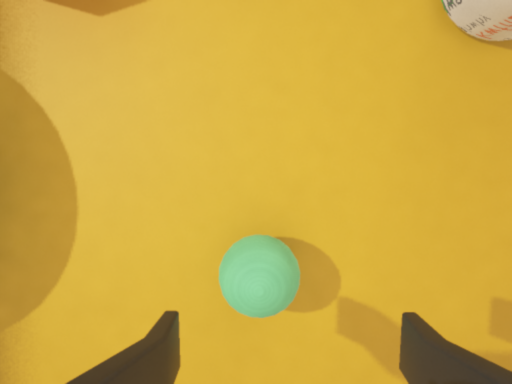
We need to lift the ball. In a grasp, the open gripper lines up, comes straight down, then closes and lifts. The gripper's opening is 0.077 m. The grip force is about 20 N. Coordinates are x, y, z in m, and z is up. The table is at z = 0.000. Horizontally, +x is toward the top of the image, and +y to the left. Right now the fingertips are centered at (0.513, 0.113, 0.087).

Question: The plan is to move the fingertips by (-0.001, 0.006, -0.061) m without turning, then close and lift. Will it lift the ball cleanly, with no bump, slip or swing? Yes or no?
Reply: Yes

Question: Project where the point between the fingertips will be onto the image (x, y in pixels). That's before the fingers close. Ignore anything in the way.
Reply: (269, 279)

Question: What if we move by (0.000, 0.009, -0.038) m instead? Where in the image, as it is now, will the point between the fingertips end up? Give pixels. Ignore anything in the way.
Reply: (263, 295)

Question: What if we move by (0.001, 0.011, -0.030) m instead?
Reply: (258, 301)

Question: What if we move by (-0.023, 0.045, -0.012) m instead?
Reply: (172, 377)

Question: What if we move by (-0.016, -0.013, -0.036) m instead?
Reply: (312, 332)

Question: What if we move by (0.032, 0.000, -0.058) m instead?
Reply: (281, 217)

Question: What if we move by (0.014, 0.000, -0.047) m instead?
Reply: (282, 259)

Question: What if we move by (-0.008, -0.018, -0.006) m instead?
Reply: (336, 351)

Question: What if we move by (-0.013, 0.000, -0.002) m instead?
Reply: (288, 372)
